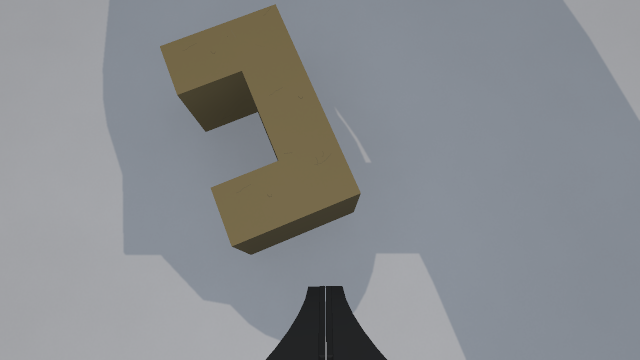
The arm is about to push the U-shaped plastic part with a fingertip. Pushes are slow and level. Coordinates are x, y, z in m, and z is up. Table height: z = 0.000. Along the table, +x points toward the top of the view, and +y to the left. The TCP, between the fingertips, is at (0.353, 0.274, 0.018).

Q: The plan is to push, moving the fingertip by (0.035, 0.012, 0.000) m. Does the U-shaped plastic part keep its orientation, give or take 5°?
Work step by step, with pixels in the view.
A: The push goes from (325, 291) to (289, 188).
In the view, it goes mostly up.
The center of mass is at (271, 131).
The push's line passes through the center of mass.
Pushing up, through the center of mass, slides it with almost no turn.
Answer: Yes

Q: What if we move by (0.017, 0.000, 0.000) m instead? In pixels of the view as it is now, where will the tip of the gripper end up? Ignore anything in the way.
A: (325, 238)

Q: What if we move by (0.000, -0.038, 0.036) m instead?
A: (482, 293)
